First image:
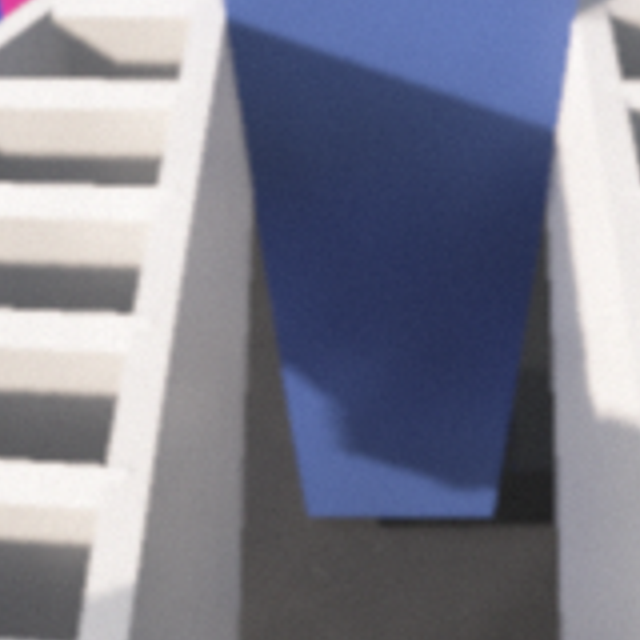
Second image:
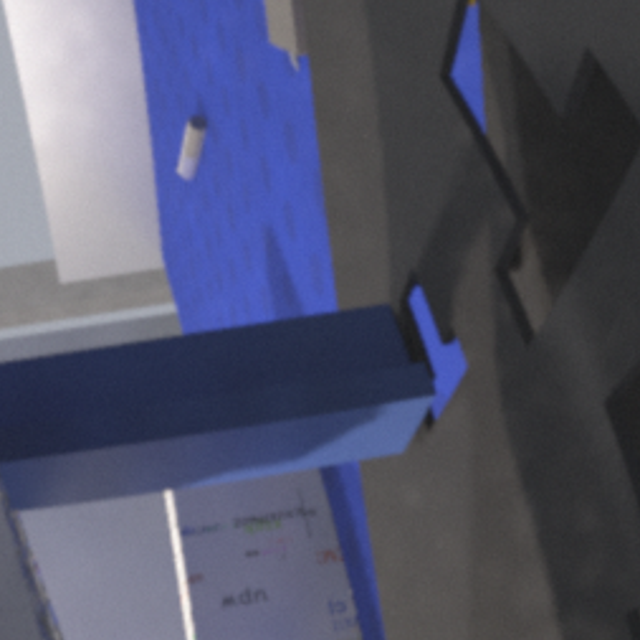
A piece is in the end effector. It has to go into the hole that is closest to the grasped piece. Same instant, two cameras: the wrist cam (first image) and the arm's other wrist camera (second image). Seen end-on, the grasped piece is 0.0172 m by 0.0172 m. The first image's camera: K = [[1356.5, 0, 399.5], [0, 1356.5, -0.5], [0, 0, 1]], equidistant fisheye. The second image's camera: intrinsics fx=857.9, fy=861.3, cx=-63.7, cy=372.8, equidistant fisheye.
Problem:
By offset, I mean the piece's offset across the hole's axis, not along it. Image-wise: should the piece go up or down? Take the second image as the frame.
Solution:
Up
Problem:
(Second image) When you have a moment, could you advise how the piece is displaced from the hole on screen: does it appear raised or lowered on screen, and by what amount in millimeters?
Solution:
Lowered, 3 mm
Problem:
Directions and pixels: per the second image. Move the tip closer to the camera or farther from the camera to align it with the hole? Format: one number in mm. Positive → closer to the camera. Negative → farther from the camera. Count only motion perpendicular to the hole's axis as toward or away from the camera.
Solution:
+6
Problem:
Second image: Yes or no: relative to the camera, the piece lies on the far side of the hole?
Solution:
Yes
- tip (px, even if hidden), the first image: [399, 435]
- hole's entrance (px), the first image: [471, 440]
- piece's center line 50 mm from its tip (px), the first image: [399, 144]
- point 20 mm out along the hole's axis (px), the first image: [481, 352]
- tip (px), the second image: [405, 369]
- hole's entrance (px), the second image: [425, 341]
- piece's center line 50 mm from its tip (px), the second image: [53, 423]
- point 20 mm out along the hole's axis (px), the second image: [285, 363]
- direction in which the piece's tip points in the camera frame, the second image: [0.97, -0.15, -0.18]
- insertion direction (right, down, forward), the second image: [0.97, -0.15, -0.18]
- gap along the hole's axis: 1 mm
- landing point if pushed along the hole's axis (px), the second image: [413, 367]
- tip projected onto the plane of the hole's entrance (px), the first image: [399, 441]
